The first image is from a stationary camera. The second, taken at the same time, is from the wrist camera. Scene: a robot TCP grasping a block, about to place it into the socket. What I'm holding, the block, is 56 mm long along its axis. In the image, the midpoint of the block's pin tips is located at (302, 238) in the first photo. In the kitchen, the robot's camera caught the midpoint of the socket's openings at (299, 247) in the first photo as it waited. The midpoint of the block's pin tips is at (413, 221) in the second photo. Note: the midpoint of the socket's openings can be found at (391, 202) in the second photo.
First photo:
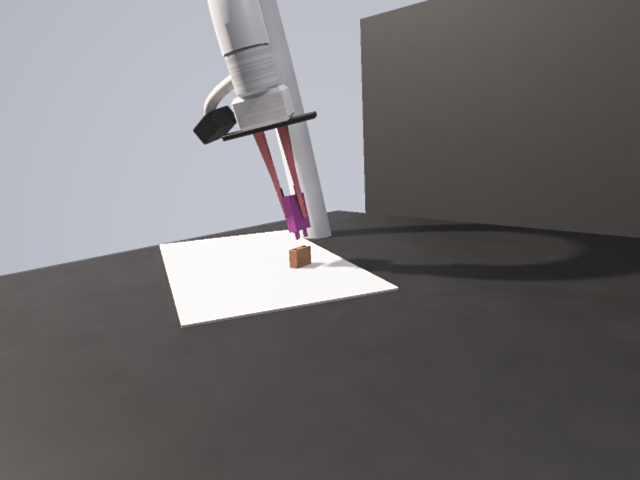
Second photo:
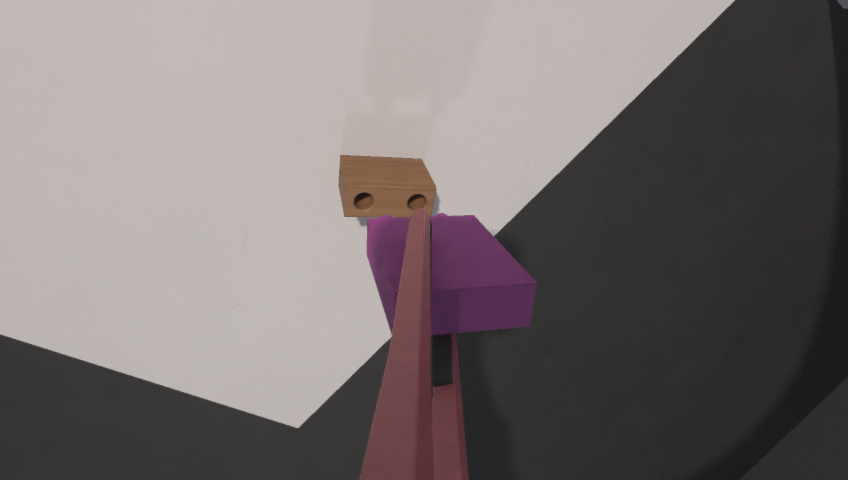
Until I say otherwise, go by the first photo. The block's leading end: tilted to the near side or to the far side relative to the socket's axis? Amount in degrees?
Near side, 6 deg

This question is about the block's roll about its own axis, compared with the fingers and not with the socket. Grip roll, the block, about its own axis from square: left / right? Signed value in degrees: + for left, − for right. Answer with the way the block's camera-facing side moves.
+20

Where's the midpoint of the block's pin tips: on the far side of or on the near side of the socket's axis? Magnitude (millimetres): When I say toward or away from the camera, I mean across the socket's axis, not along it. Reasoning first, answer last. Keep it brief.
The first photo: leading end at (302, 238), socket at (299, 247)
The second photo: leading end at (413, 221), socket at (391, 202)
Let g be the gap along the axis, d the offset away from the first photo's camera, and s the offset to the right in the first photo
s ≈ 3.6 mm
In the first photo it looks 11.9 mm out along the axis: 0.98 g + 0.22 d = 11.9
In the second photo it looks 4.7 mm across the axis (right is positive): 0.97 d + 0.25 s = 4.7
Solving: g = 11.3 mm, d = 3.9 mm
Final answer: Far side, 3.9 mm

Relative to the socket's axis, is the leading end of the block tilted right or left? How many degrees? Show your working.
Leading end at (302, 238)
50 mm back along its center line: (293, 199)
If it were straight, that would be at (299, 198)
The difference has a component of 6.4 px left
At about 0.8 px/mm, that's 6.4 / 0.8 = 8.0 mm
Its tail end leans asin(8.0 / 50) = 9° that way, so its leading end points right
Final answer: Right, 9 deg

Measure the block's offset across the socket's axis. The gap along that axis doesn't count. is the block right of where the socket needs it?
yes

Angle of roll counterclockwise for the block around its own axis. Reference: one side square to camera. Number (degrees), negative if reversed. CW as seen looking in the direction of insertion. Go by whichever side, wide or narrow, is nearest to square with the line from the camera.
-35

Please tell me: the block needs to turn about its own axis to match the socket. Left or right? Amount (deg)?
Left, 4 deg

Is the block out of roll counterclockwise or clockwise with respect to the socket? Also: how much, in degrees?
Counterclockwise, 4 deg
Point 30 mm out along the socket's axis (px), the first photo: (298, 224)
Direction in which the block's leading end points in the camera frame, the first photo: [0.21, 0.97, 0.11]
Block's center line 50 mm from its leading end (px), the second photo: (458, 298)
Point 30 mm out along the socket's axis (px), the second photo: (409, 254)
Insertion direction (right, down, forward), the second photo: [-0.23, -0.56, 0.80]
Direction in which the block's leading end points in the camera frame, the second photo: [-0.23, -0.39, 0.89]
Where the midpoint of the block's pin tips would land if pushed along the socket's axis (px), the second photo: (406, 204)
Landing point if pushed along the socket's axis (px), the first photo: (302, 246)

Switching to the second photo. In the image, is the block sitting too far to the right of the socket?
Yes

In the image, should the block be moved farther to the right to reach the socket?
No
